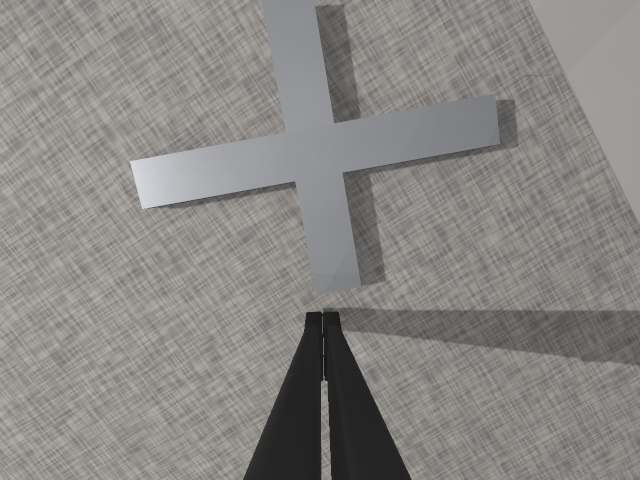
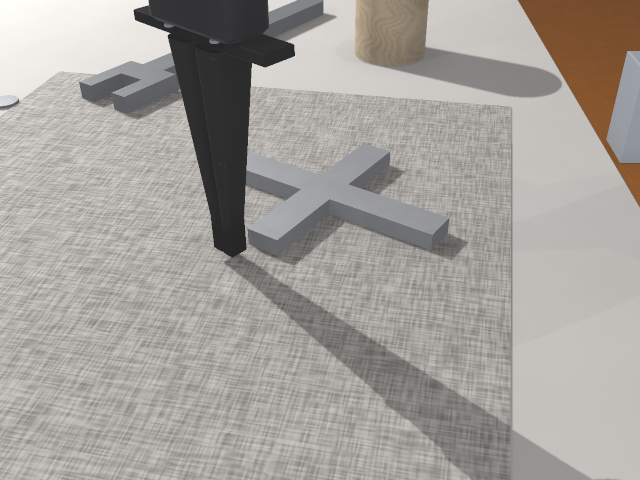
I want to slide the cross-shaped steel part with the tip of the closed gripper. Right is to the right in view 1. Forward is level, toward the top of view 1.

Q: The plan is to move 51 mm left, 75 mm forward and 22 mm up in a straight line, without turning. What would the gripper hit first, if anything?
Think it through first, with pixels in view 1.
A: Path of the gripper's tip: [322, 322] to [195, 165]
Height above the table: 6 mm to 29 mm
After 13 mm, a finger hits the cross-shaped steel part at [316, 293].
Answer: The cross-shaped steel part
